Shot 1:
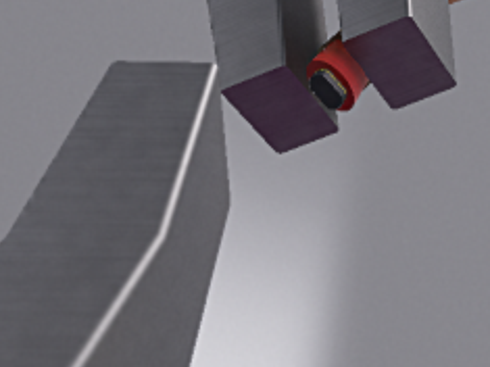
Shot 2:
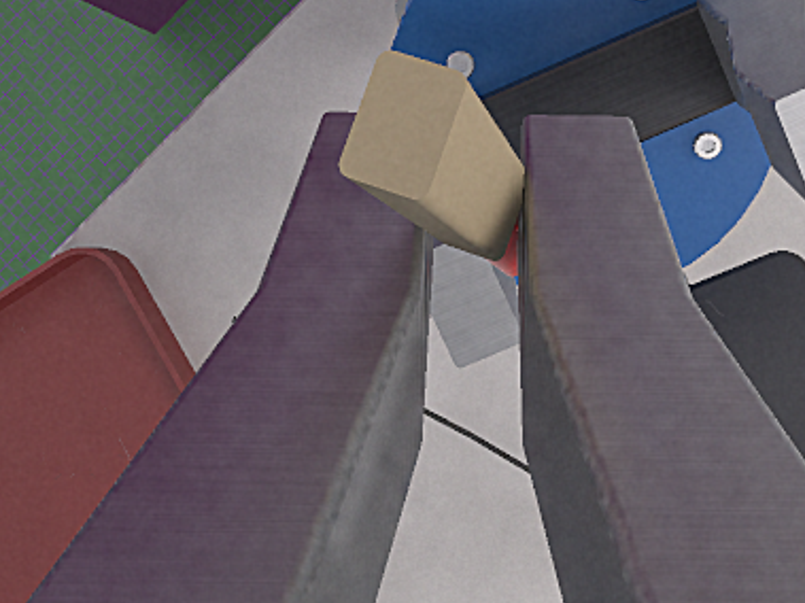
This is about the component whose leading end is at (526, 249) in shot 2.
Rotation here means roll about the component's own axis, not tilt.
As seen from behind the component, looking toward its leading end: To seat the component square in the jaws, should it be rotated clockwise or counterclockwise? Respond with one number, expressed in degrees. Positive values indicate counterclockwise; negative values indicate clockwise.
18
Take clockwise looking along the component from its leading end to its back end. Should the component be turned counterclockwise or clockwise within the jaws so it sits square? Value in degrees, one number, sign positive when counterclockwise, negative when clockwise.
-18
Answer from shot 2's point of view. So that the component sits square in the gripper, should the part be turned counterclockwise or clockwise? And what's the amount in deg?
18 degrees counterclockwise
